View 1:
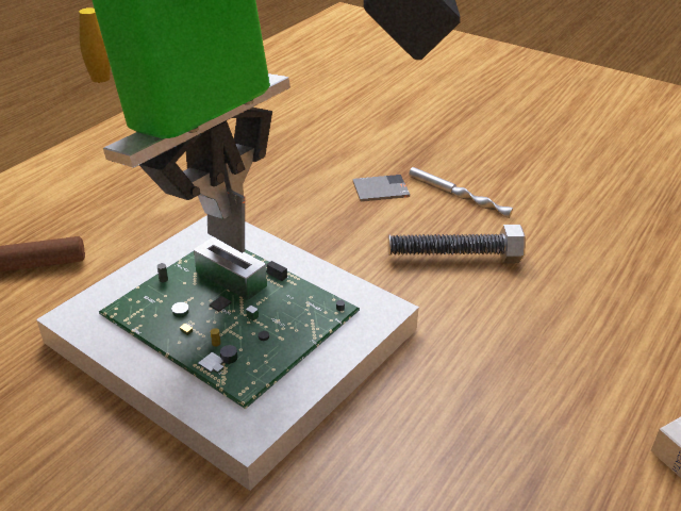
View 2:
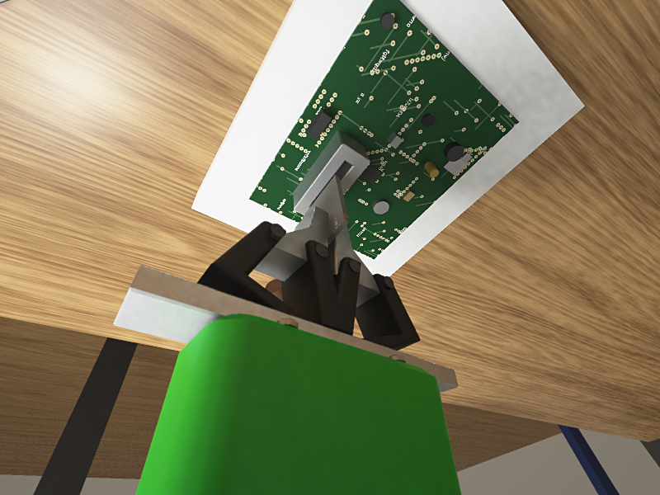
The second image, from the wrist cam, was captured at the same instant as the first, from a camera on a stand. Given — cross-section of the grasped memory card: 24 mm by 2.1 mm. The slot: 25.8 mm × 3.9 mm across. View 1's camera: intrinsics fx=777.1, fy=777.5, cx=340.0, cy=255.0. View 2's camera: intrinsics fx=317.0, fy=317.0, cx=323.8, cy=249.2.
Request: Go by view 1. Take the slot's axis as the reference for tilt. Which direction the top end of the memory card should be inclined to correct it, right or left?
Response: It should be inclined to the left.

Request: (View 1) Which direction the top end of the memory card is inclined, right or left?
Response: It is inclined to the right.

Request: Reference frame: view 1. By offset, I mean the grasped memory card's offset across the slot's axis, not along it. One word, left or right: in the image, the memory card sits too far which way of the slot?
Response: left

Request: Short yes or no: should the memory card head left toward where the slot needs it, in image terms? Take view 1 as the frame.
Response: No

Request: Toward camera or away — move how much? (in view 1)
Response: 5 mm toward the camera.

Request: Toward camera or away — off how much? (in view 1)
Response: 5 mm away from the camera.

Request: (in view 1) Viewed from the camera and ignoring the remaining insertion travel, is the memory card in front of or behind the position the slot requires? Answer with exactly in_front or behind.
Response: behind
